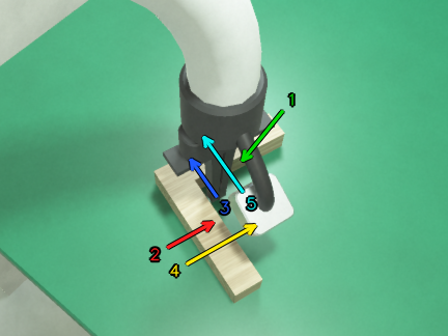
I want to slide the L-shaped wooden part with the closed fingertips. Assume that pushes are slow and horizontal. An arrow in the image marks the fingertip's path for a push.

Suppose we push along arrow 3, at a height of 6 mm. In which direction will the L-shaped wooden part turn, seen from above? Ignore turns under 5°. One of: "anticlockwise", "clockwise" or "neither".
neither
